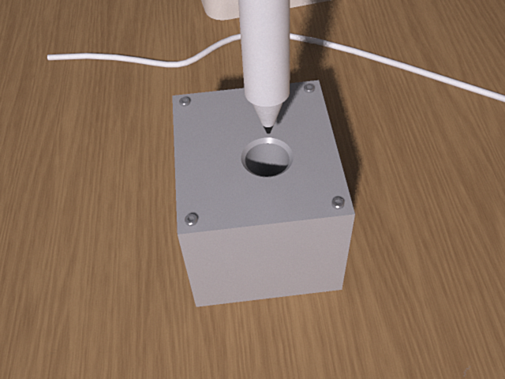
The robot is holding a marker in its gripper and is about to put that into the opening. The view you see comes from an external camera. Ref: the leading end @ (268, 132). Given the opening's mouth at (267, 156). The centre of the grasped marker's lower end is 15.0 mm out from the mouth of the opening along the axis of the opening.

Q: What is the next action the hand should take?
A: Swing the marker's back end 4° towards the camera, pivoting on its leading end. Shift the marker 1 mm left. Then slide it straight in.
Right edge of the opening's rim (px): (289, 156)
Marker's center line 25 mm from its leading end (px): (266, 81)
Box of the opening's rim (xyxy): [244, 140, 289, 174]
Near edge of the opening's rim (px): (267, 174)
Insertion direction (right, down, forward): [0.04, 0.61, 0.79]
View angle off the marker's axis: 47°
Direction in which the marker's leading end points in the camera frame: [0.05, 0.66, 0.75]
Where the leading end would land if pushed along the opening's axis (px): (269, 157)
